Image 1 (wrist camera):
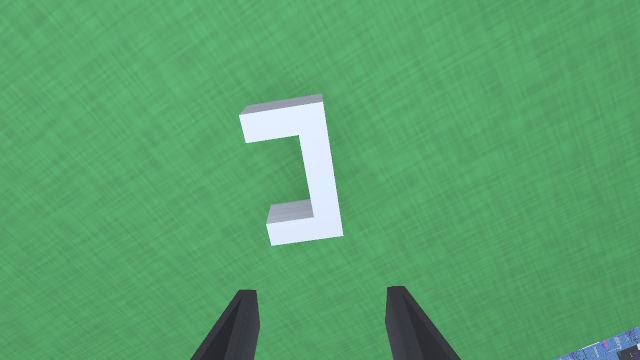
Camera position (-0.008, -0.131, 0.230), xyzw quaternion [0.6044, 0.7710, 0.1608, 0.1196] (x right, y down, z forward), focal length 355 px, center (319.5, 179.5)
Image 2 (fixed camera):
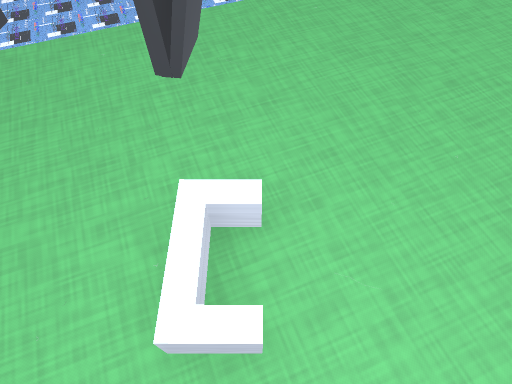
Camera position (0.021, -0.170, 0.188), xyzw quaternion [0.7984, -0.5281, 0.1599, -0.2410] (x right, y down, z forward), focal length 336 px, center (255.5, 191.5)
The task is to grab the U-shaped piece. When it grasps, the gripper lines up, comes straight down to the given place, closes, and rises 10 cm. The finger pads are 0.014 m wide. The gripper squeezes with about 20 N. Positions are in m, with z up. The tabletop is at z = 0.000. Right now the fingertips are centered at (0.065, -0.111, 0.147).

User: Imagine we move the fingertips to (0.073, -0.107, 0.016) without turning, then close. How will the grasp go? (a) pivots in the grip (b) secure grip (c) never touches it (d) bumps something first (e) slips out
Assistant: b

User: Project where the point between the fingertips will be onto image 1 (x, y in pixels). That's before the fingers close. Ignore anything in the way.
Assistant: (321, 170)
